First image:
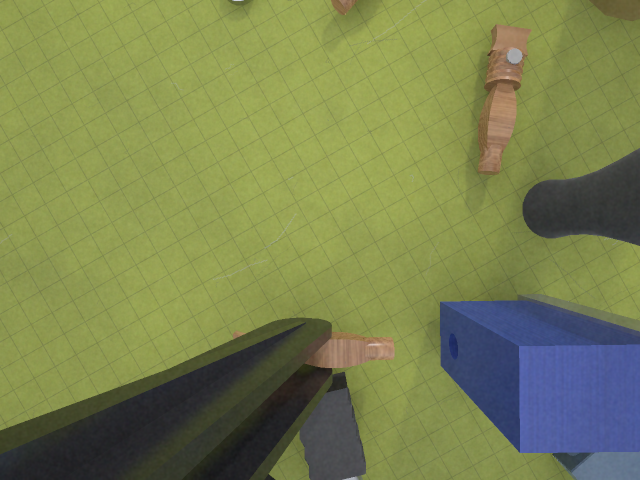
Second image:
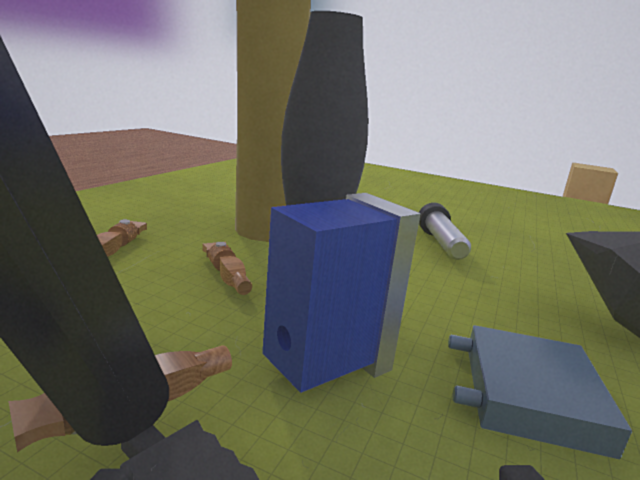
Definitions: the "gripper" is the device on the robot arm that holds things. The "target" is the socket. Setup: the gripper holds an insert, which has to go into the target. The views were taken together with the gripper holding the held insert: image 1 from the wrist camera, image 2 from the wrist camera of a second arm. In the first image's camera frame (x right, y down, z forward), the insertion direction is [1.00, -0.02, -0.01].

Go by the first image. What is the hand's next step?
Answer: It's lined up and straight, so guide it straight in.
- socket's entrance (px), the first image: (453, 346)
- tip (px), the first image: (392, 348)
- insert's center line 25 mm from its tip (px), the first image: (320, 349)
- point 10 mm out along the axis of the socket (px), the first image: (424, 346)
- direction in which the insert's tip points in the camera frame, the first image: [1.00, -0.02, -0.01]
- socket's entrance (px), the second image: (284, 338)
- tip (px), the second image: (226, 357)
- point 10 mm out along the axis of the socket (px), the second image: (257, 346)
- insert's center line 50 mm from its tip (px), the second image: (37, 417)
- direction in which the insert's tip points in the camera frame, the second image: [0.79, -0.14, 0.59]
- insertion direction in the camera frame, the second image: [0.80, -0.14, 0.59]
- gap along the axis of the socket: 21.2 mm
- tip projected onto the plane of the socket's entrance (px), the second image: (284, 339)
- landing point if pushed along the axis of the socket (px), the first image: (453, 347)

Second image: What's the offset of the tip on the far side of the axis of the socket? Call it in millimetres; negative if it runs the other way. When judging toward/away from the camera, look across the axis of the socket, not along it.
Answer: -0.2
